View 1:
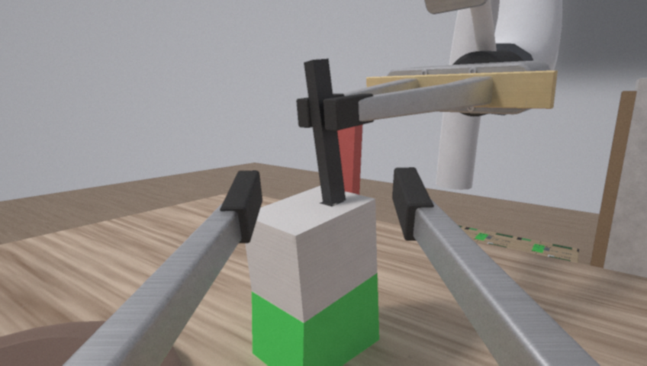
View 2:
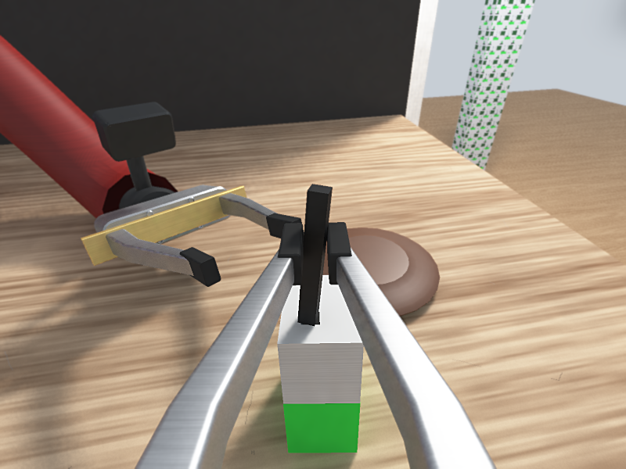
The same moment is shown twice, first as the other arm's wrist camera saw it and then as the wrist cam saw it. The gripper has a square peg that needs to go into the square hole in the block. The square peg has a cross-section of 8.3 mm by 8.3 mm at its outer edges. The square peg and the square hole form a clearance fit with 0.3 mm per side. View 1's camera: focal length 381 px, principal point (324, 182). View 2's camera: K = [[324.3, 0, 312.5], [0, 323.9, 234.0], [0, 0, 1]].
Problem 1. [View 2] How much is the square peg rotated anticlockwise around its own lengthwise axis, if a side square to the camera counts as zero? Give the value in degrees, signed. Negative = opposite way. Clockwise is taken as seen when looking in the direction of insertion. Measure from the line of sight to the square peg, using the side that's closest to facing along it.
-10
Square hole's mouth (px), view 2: (310, 318)
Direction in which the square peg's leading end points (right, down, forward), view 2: [-0.08, 0.88, 0.47]
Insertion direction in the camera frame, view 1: [0.06, 0.95, 0.29]

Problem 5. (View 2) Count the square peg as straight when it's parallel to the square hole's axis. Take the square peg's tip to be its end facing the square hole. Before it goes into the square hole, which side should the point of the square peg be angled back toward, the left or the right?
It should be angled back toward the right.

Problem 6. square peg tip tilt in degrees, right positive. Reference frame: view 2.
-6
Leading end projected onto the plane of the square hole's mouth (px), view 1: (334, 202)
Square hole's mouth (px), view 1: (331, 202)

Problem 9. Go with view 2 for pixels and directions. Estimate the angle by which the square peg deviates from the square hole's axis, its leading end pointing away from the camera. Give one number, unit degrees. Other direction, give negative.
1
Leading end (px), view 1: (334, 201)
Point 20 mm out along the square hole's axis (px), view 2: (309, 284)
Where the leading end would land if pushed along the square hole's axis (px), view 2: (308, 319)
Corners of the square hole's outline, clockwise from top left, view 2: (301, 312), (319, 311), (319, 324), (300, 324)
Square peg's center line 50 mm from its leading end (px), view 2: (316, 224)
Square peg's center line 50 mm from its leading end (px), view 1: (320, 95)
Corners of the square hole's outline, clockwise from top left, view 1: (318, 203), (331, 198), (344, 201), (331, 207)
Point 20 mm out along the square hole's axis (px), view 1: (329, 162)
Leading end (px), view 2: (308, 318)

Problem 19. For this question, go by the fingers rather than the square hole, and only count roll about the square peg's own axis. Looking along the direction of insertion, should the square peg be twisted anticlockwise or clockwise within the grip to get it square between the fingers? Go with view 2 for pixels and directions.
anticlockwise

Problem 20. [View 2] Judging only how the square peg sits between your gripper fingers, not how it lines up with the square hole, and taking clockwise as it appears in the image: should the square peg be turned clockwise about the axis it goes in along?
No

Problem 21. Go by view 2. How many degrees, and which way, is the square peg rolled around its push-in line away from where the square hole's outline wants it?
13° clockwise.

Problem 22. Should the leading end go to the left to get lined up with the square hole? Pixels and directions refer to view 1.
Yes

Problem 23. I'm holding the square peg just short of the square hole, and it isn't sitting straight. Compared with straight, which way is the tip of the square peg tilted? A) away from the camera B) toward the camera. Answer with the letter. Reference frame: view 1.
B

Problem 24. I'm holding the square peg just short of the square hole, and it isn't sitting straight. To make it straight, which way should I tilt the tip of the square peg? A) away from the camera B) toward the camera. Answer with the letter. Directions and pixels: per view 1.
A
